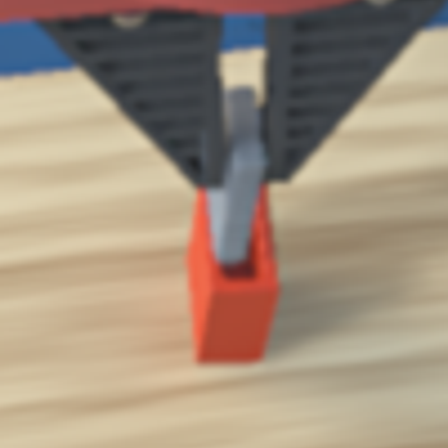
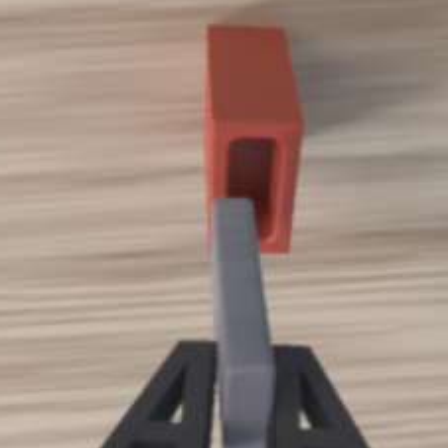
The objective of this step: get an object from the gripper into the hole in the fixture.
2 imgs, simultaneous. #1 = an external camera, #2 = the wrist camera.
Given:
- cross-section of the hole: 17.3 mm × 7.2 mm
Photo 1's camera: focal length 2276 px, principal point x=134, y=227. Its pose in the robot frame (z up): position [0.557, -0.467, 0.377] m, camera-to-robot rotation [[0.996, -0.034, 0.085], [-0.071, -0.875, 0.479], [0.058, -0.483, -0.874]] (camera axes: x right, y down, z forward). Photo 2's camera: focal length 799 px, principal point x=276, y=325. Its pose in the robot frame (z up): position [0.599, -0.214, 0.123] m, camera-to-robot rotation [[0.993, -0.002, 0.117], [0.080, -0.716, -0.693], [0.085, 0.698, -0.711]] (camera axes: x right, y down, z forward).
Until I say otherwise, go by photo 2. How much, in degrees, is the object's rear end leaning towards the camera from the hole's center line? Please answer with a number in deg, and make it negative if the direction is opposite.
2

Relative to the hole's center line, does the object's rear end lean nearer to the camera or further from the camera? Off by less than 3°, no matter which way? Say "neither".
neither

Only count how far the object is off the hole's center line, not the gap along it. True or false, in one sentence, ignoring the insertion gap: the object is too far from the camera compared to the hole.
True, it is too far from the camera.

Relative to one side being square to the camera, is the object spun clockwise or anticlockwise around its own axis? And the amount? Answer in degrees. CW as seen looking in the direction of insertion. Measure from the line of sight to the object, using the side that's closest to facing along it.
6° clockwise

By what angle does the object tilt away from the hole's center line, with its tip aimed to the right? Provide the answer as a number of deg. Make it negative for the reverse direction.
-1
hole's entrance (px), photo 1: x=239, y=235
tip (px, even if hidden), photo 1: x=225, y=223
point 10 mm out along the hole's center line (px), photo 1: x=245, y=207
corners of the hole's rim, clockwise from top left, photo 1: x=214, y=193, x=254, y=191, x=264, y=278, x=223, y=279
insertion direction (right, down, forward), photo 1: [-0.06, 0.48, 0.87]
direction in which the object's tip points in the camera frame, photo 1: [-0.07, 0.51, 0.86]
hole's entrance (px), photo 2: x=253, y=193
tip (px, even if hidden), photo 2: x=230, y=244
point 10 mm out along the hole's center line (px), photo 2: x=258, y=238
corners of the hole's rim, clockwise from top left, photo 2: x=230, y=139, x=283, y=140, x=273, y=242, x=225, y=242
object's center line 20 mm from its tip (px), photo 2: x=240, y=348
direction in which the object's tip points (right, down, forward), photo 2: [-0.10, -0.67, 0.73]
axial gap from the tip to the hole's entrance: 8.5 mm
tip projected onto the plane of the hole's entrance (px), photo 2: x=228, y=206
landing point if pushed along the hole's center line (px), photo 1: x=220, y=247

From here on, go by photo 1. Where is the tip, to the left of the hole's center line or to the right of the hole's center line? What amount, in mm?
2.8 mm left

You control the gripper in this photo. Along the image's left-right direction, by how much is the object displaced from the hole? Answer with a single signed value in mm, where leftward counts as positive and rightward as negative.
+2.8 mm
